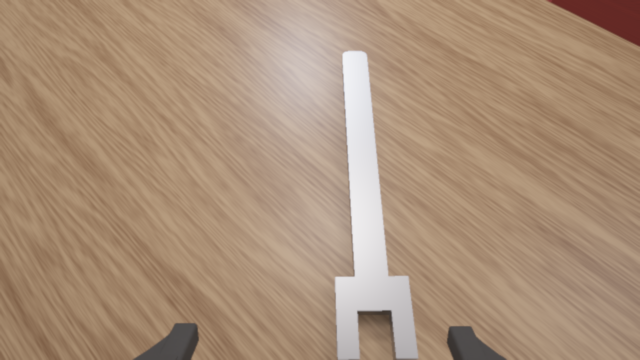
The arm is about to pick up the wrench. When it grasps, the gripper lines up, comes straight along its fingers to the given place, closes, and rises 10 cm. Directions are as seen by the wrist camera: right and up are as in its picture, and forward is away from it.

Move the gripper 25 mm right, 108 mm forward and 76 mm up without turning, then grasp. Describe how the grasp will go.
It slips out as the fingers close.

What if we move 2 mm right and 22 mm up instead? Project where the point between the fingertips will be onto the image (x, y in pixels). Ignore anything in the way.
[329, 271]
